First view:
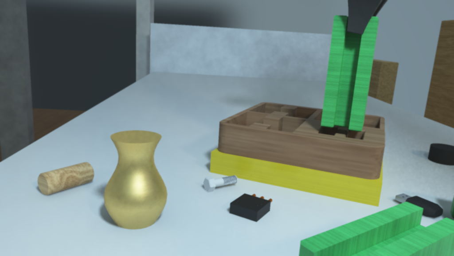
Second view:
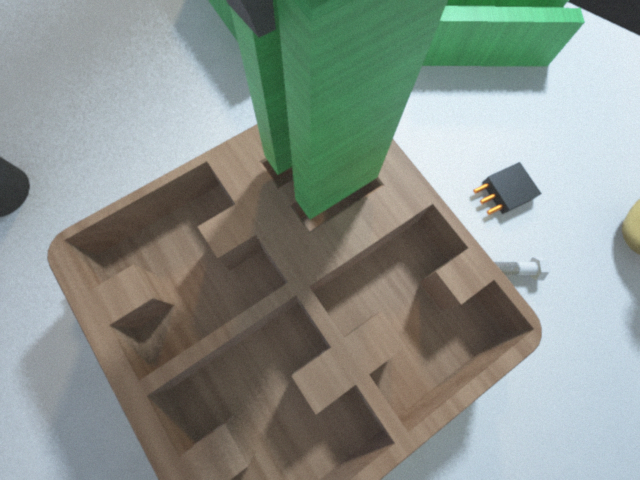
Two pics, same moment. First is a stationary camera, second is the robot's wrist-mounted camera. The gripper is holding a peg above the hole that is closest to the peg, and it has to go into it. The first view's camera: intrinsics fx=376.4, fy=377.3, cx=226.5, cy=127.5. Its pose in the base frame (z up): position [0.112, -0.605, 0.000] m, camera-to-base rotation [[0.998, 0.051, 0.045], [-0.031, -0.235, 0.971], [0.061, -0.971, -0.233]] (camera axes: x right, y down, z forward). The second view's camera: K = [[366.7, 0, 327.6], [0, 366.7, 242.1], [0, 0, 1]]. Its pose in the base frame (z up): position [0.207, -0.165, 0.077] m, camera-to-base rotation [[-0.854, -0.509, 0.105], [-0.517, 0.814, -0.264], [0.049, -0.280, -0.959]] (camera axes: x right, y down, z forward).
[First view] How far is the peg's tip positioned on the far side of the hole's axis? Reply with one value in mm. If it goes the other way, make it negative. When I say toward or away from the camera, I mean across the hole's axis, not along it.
0.4
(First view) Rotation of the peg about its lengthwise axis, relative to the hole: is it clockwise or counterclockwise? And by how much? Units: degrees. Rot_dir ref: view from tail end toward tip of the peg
0 deg
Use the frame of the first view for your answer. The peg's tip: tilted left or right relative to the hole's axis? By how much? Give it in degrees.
0 deg
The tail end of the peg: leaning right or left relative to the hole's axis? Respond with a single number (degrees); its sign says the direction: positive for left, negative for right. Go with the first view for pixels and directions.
0
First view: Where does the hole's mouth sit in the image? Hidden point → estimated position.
(341, 131)
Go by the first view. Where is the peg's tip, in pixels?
(342, 125)
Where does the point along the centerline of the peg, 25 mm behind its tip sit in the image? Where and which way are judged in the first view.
(345, 101)
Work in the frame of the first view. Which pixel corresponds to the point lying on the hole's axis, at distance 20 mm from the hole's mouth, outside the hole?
(344, 112)
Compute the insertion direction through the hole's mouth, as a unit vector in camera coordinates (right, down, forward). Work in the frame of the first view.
[-0.06, 0.97, 0.23]
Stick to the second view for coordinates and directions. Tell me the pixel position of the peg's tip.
(321, 167)
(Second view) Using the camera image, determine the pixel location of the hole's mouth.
(321, 173)
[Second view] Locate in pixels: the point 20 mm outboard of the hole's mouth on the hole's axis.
(323, 152)
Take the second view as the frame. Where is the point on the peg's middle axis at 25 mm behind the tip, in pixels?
(322, 138)
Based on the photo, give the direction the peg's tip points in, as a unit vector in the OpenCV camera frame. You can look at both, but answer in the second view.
[-0.05, 0.28, 0.96]
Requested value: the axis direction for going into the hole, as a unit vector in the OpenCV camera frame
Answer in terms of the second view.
[-0.05, 0.28, 0.96]
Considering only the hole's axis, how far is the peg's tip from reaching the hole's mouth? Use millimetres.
6.1 mm
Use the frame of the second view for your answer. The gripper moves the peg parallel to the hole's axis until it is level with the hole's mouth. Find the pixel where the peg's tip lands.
(320, 173)
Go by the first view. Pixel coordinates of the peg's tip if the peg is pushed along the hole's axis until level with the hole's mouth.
(341, 131)
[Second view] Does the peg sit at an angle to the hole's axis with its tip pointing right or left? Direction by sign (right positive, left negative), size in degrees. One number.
0
